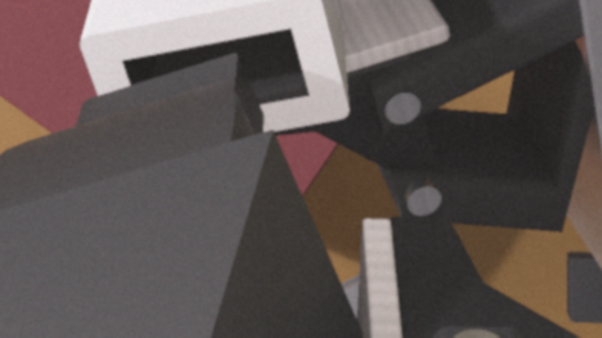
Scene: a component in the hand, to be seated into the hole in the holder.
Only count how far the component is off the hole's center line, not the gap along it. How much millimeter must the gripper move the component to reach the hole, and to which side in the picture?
4 mm to the right

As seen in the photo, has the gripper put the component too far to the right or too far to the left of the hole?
It has put it too far to the left.

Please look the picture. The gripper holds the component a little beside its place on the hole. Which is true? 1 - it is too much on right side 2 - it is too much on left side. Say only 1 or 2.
2

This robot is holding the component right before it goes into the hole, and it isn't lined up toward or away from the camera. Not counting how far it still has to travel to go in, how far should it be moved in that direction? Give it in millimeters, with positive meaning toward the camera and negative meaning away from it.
+2 mm

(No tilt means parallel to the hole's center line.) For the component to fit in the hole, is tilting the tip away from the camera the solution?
No

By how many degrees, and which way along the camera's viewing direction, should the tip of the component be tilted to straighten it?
3° toward the camera

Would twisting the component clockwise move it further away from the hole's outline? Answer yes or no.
No

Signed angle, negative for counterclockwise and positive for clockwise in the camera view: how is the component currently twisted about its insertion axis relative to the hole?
-7°
